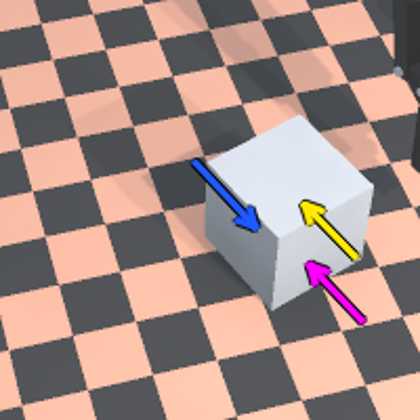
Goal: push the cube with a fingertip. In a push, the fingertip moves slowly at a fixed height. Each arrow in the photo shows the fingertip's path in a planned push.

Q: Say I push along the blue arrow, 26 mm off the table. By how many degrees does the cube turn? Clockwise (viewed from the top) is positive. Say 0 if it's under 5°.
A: -33
